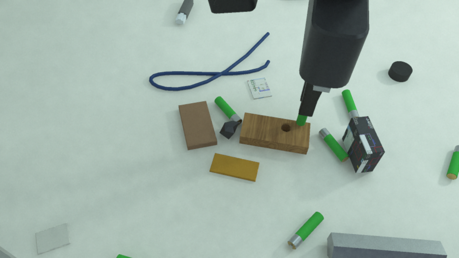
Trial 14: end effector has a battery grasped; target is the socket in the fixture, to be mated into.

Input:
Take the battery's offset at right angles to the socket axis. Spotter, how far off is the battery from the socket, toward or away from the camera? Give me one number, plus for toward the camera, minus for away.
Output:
-10 mm
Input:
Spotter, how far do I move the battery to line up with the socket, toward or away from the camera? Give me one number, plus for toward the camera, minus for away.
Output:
+10 mm
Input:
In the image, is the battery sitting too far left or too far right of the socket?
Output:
Right
